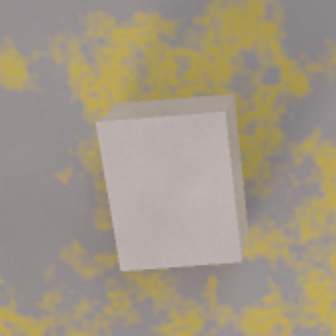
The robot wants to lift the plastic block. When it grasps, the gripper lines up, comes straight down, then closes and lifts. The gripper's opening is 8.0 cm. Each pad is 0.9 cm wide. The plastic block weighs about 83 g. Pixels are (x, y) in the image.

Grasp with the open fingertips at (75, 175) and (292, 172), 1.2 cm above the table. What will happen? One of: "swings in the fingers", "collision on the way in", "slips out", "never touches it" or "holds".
holds
